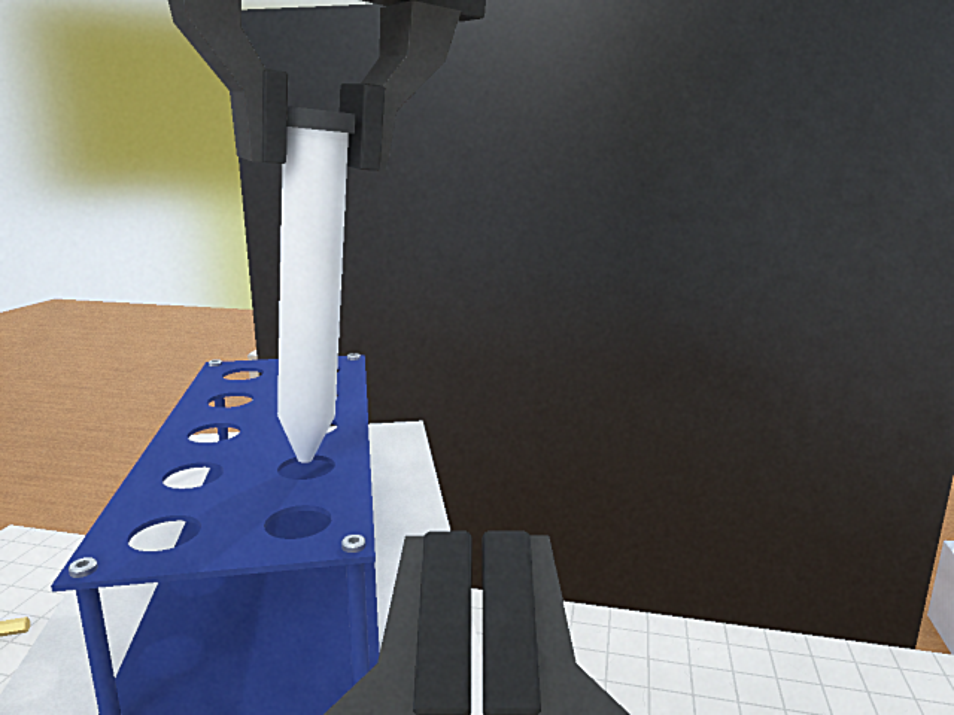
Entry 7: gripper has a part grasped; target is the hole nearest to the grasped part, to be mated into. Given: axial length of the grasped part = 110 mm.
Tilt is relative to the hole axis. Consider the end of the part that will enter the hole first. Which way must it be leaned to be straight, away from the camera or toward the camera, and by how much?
Toward the camera, 3°
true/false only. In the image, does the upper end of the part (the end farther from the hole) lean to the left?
false
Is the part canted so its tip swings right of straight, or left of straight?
Left
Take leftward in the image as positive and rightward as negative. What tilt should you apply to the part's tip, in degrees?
-5°
